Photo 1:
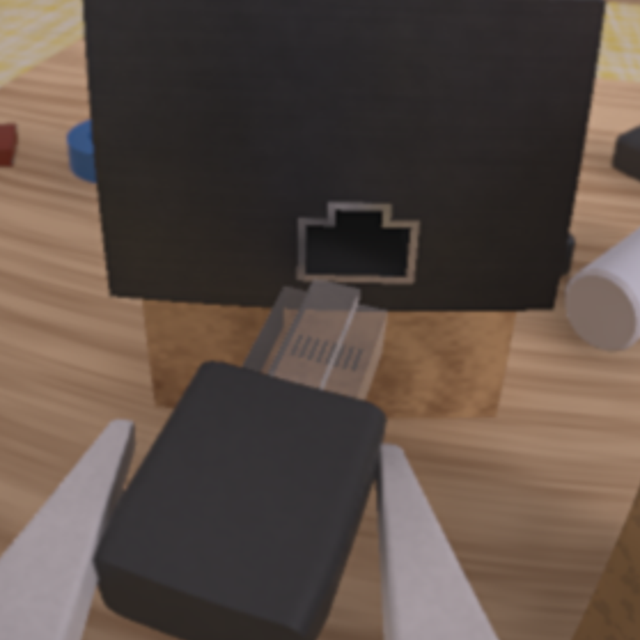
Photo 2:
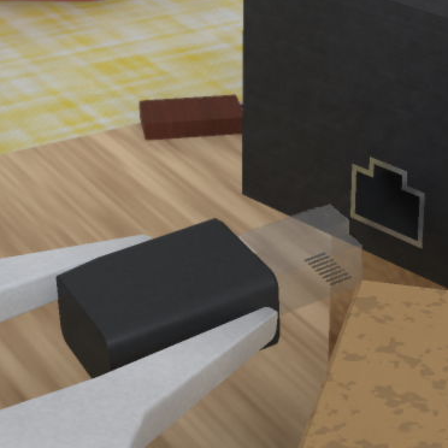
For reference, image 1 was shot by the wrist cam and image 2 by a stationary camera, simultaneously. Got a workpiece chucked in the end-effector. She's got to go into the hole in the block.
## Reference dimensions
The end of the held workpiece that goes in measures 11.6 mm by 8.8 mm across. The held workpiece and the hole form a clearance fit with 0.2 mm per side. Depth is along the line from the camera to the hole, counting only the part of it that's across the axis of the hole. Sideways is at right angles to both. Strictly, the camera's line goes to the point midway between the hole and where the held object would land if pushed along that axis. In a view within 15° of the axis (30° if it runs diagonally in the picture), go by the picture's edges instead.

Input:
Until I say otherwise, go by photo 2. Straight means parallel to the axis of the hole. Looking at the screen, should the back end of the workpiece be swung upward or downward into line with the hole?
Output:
downward
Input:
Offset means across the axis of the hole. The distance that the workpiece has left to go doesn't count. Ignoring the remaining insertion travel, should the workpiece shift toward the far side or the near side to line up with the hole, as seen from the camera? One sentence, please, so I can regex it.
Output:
It should shift toward the near side.
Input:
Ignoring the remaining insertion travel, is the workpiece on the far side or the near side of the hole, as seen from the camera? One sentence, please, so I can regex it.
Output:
It is on the far side.
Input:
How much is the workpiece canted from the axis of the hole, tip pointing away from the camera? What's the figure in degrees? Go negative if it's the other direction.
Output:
-15
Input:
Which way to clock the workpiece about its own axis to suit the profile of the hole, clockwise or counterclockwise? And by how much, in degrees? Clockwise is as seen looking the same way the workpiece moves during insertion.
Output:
3° counterclockwise
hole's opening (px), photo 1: (357, 251)
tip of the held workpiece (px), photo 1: (334, 318)
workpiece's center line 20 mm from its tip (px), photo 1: (274, 454)
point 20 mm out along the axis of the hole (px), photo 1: (361, 366)
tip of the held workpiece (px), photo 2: (340, 244)
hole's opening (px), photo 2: (386, 205)
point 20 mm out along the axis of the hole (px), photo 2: (289, 253)
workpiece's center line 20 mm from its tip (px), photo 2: (215, 290)
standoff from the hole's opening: 6.9 mm
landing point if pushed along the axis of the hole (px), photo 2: (372, 228)
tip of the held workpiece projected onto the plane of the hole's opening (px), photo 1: (334, 283)
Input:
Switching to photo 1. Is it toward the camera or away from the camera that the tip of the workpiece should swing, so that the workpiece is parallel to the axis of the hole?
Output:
away
